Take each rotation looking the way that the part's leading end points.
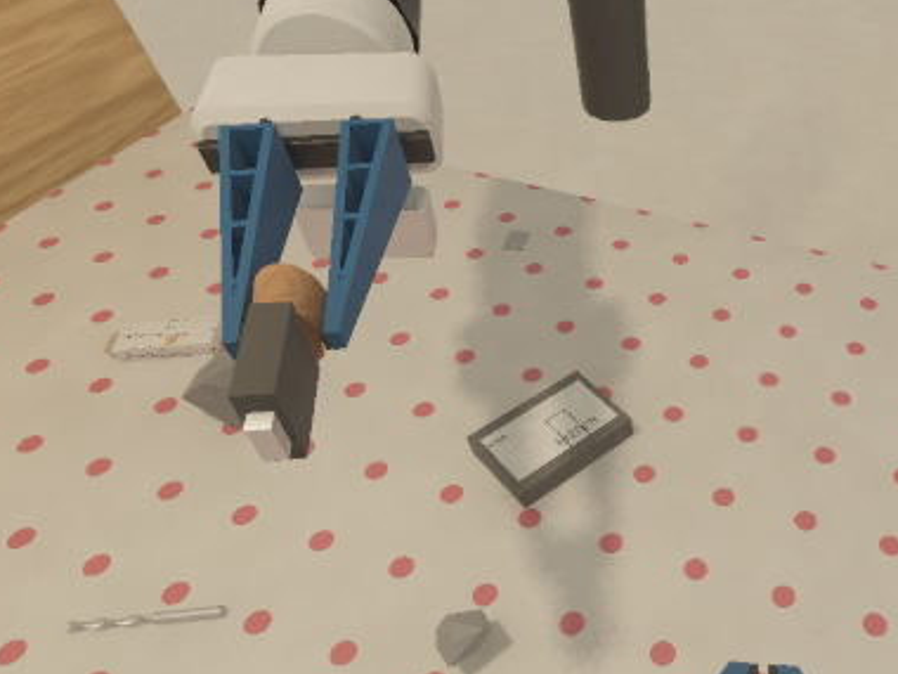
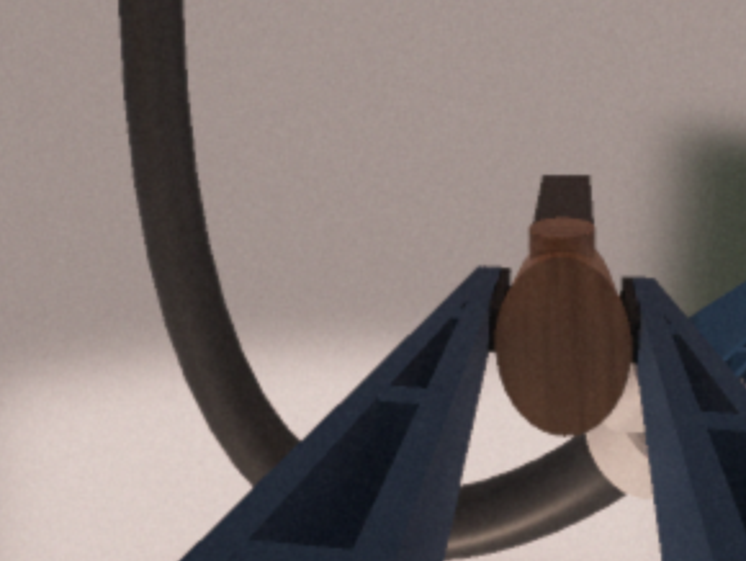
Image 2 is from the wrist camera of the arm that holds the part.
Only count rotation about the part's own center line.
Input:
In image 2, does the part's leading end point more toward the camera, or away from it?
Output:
Away
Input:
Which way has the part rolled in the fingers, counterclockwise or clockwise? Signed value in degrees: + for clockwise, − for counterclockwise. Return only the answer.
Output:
-4
